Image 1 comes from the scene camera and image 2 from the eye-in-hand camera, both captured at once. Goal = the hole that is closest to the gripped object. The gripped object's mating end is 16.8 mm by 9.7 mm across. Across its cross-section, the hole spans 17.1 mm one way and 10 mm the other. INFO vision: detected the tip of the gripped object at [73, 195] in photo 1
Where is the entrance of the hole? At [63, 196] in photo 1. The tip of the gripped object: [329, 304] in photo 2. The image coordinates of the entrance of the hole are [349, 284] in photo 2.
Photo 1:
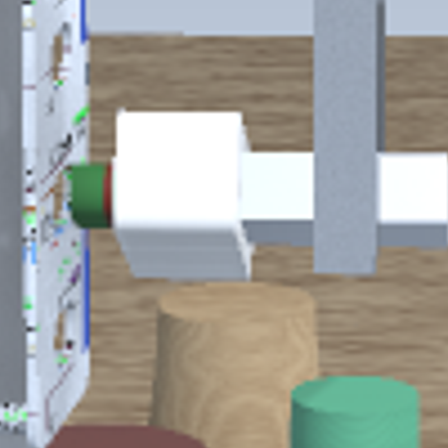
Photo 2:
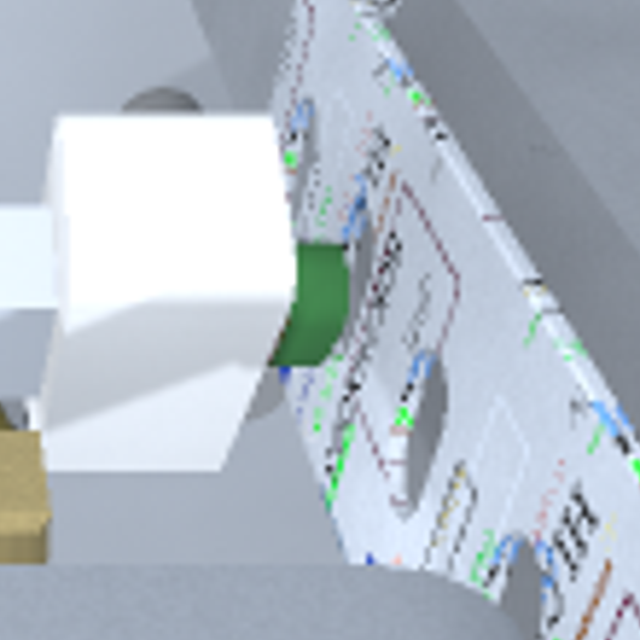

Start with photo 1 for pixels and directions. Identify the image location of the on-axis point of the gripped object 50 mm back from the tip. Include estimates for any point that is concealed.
[361, 200]

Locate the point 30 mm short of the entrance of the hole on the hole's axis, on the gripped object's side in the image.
[234, 202]

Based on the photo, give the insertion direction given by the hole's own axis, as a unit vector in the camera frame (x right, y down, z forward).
[-0.98, -0.03, 0.18]

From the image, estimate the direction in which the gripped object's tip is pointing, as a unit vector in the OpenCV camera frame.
[-1.00, -0.01, 0.09]

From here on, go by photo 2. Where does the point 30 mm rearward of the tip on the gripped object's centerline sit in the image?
[43, 304]

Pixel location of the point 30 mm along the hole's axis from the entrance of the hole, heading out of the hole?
[62, 261]

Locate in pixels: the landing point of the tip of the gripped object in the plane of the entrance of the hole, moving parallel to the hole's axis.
[341, 305]

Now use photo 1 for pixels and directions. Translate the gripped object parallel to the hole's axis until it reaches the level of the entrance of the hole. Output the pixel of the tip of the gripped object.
[67, 195]

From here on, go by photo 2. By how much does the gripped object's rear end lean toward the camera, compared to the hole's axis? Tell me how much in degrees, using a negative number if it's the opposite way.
-3

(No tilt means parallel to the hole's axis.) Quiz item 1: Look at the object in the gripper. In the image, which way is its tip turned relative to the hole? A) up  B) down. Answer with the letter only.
A

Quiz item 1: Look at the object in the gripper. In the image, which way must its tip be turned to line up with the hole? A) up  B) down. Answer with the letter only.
B

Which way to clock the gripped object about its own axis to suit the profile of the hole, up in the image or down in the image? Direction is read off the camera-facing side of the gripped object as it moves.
Up

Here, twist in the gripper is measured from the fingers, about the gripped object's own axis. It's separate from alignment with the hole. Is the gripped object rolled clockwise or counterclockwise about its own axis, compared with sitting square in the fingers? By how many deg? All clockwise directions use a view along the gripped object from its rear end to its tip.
Clockwise, 27 degrees

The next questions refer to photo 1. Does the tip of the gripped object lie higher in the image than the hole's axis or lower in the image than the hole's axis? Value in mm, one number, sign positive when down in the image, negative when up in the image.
0
